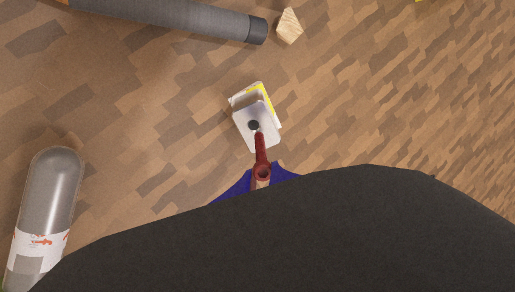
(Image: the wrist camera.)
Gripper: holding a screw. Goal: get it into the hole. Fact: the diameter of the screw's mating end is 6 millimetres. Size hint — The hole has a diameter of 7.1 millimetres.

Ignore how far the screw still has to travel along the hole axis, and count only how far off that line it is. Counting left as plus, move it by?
3 mm
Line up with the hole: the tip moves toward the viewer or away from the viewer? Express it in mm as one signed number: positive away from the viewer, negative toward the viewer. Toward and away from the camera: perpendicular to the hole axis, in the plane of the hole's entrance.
-5
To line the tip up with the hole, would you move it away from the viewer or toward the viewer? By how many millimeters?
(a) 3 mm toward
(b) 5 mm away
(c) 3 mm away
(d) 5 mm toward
d
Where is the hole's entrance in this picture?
(253, 125)
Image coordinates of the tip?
(259, 135)
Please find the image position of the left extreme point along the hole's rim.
(248, 126)
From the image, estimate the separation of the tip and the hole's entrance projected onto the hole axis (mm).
4
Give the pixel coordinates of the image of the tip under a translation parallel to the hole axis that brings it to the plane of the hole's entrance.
(258, 133)
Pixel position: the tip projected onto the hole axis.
(253, 128)
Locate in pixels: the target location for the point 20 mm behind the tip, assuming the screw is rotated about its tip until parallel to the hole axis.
(260, 150)
